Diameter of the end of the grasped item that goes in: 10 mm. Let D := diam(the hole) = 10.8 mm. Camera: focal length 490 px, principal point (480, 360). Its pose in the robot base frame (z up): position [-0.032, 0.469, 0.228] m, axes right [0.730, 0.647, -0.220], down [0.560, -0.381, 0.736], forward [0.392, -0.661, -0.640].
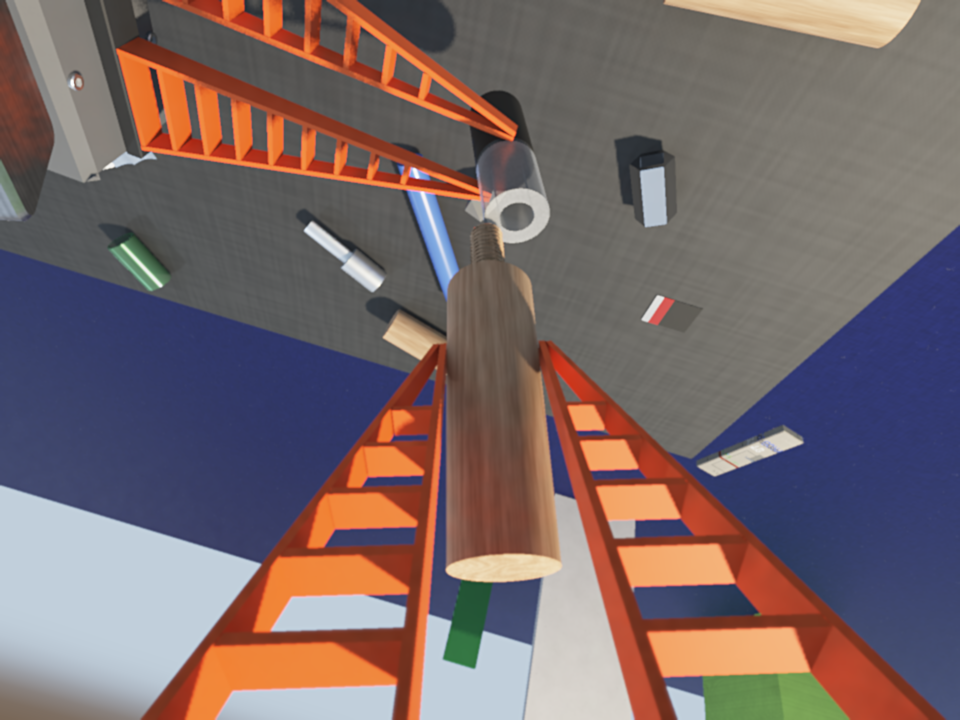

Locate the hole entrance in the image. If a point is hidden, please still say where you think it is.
(516, 217)
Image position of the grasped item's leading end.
(486, 235)
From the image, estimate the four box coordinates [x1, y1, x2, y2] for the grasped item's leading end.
[470, 222, 501, 246]
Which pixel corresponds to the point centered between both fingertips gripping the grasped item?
(492, 350)
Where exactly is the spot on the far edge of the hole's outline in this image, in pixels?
(518, 230)
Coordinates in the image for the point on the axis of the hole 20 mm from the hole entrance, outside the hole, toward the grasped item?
(526, 263)
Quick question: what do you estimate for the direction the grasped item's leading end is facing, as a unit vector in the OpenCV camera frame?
[-0.03, -0.82, 0.58]
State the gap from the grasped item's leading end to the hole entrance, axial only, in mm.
1.7 mm
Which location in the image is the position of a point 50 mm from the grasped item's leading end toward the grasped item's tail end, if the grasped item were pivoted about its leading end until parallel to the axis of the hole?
(506, 369)
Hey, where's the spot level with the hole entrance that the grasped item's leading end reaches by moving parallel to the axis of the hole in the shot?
(485, 231)
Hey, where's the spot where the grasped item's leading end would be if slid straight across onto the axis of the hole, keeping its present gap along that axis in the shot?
(517, 220)
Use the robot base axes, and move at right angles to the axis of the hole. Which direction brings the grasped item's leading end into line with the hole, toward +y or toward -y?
+y
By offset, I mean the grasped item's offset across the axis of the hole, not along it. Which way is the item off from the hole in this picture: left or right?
left
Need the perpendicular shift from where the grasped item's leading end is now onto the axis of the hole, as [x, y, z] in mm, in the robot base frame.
[3.6, 9.5, -2.5]
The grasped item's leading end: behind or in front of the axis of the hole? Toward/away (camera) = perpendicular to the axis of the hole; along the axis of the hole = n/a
Behind
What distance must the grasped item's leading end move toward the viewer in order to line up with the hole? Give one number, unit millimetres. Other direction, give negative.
+2.9
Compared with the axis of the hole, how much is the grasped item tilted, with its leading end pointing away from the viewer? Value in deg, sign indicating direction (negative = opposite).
+1
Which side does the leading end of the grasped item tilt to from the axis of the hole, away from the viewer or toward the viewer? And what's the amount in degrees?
Away, 1°
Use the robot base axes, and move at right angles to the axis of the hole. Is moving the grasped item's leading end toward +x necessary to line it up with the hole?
Yes
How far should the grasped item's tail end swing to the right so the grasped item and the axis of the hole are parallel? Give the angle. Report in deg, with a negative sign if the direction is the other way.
+4
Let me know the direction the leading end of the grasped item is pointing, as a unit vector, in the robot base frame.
[-0.25, -0.09, -0.96]
